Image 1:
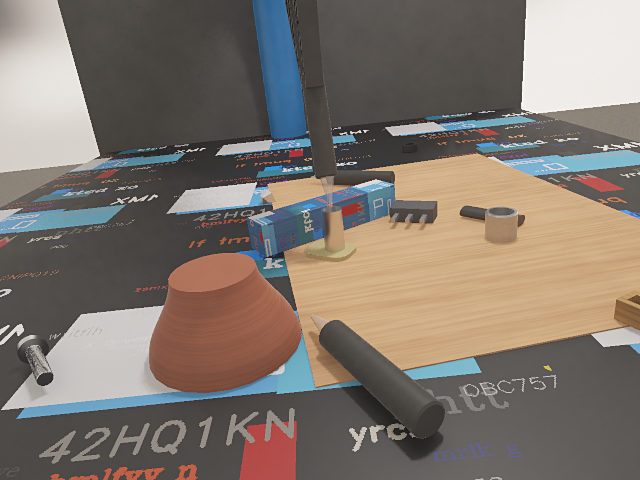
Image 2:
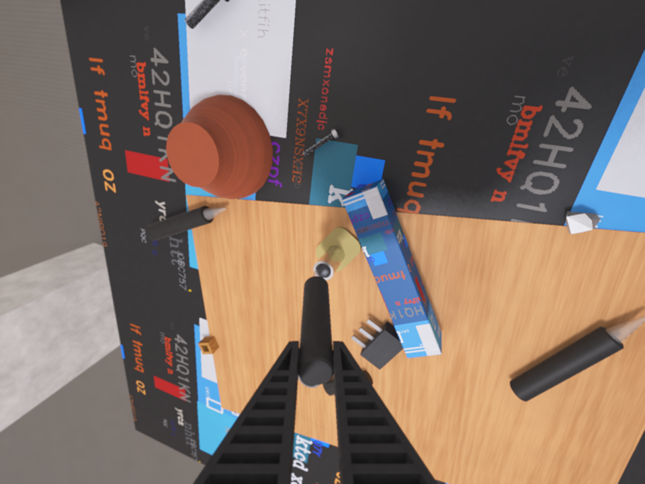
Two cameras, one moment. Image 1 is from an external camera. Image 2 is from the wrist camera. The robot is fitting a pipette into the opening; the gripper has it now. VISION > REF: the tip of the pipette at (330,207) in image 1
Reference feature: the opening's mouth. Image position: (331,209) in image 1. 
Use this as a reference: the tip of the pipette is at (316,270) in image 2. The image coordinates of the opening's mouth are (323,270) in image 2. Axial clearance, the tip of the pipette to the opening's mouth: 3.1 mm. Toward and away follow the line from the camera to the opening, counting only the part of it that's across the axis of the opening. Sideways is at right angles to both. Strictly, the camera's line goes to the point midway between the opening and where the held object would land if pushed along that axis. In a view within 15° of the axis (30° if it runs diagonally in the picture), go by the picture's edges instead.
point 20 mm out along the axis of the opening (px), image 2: (313,283)

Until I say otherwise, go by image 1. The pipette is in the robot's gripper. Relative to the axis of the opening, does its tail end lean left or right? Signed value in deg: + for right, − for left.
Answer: -2

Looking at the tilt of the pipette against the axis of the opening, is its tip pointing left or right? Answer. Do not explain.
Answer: right
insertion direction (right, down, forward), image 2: [0.34, -0.35, 0.87]
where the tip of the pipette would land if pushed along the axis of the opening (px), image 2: (317,269)
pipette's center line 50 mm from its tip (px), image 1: (321,139)
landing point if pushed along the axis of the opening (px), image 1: (331,211)
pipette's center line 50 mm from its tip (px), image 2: (316,310)

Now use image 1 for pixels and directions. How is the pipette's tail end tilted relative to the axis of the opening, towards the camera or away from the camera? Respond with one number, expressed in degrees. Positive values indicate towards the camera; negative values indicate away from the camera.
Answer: -20

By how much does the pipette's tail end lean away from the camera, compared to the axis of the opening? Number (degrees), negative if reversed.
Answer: 20
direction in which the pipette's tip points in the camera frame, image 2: [0.00, -0.38, 0.93]

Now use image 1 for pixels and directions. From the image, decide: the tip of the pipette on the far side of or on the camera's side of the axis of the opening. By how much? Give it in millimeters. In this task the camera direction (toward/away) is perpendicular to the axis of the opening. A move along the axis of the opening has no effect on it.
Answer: camera's side, 4.5 mm

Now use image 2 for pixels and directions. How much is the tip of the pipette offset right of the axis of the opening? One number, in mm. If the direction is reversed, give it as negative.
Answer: -4.0

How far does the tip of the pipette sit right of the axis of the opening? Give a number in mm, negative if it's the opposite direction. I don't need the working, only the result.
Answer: -4.0
